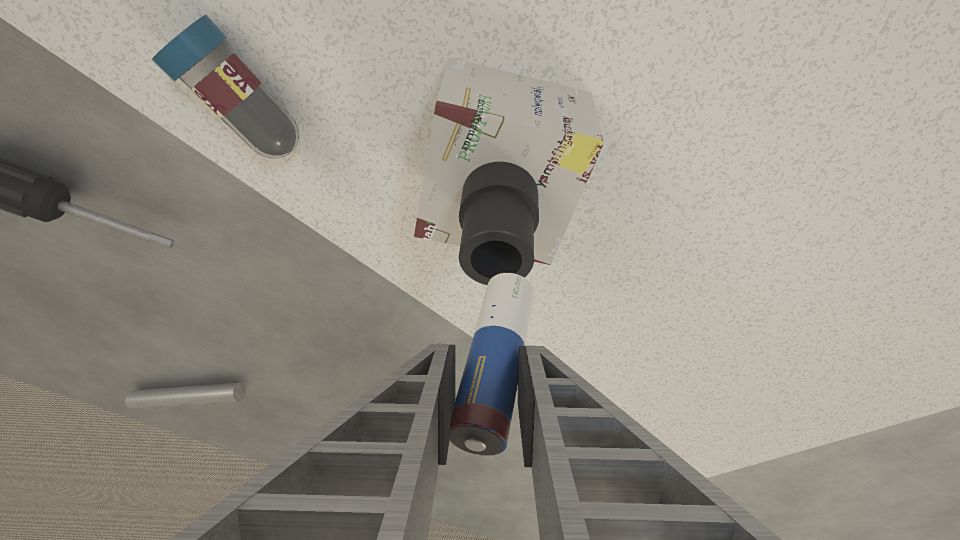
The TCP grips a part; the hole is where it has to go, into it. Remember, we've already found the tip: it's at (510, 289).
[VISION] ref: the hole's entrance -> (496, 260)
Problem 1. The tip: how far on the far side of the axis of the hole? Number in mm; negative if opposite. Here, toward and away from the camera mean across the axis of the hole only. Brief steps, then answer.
Tip at (510, 289), hole at (496, 260)
Gap along the axis ≈ 12.5 mm
Pushed straight in, it lands at (511, 261)
Its miss has a component of 0.4 px farther from the camera
Scale that way ≈ 2.31 px/mm
Offset = 0.4 / 2.31 = 0.2 mm
Answer: 0.2
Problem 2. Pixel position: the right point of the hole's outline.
(522, 261)
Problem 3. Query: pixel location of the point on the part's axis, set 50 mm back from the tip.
(476, 441)
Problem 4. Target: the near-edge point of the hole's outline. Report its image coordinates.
(496, 240)
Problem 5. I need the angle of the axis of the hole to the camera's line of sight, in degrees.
42°
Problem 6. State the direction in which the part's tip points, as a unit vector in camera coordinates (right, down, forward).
[0.21, -0.67, 0.71]
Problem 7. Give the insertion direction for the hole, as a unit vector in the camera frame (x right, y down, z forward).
[0.06, -0.68, 0.73]
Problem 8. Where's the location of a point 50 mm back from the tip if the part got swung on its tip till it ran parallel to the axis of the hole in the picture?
(506, 444)
